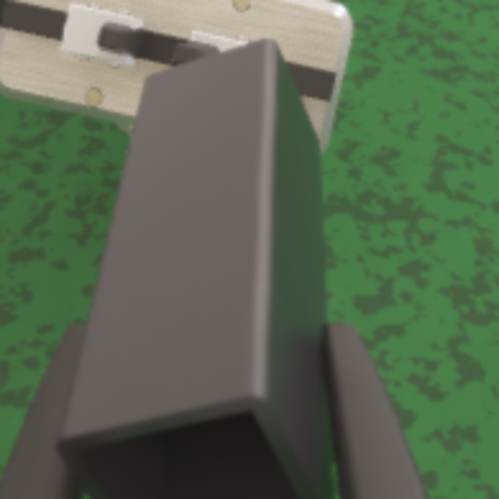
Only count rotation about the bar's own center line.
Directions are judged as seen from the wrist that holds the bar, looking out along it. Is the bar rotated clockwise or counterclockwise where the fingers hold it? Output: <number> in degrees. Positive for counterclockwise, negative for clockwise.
22

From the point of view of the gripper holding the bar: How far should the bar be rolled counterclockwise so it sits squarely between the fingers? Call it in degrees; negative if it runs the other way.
-22
